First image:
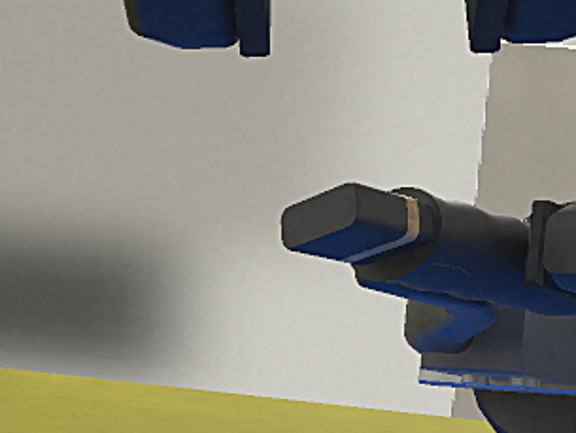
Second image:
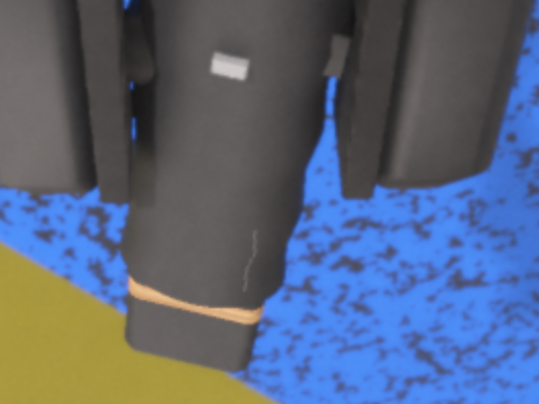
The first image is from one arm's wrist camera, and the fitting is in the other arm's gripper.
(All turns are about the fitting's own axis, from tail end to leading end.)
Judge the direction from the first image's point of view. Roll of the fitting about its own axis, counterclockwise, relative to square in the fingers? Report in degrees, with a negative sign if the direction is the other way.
12.4
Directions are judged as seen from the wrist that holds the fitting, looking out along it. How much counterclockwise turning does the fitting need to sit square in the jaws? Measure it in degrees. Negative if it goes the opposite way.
12.4
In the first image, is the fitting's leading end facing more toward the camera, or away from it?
toward
